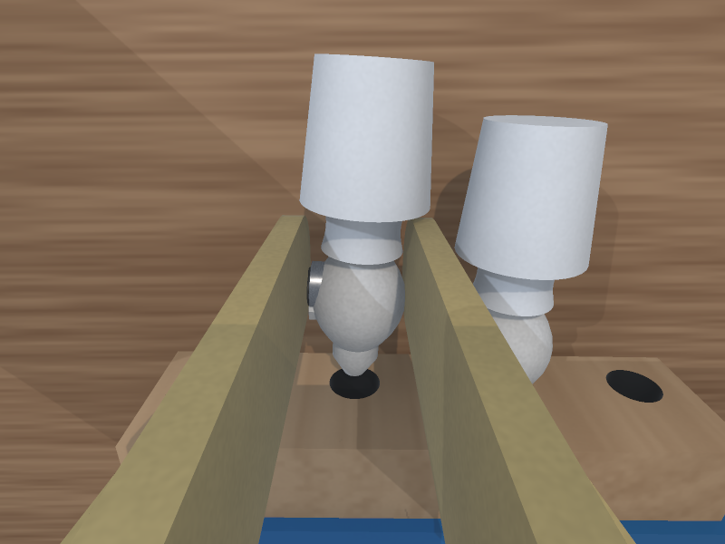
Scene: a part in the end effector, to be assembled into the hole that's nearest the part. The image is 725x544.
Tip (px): (354,369)
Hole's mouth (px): (354,381)
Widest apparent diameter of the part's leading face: 21 px
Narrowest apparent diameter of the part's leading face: 13 px
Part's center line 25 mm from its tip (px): (360,268)
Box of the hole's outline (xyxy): [329, 366, 379, 398]
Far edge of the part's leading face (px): (354,363)
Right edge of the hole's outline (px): (379,382)
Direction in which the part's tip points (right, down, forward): [-0.06, 0.91, 0.42]
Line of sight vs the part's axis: 52°
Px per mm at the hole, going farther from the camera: 2.9
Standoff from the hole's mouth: 1.4 mm
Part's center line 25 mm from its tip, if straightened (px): (355,268)
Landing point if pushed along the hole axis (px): (354,374)

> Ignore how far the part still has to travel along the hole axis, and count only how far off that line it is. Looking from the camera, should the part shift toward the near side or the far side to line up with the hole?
Near side

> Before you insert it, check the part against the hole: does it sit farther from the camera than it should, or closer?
Farther

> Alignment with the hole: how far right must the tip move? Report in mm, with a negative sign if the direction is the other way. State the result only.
0.2

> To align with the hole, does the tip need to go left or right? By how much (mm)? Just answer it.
0.2 mm right
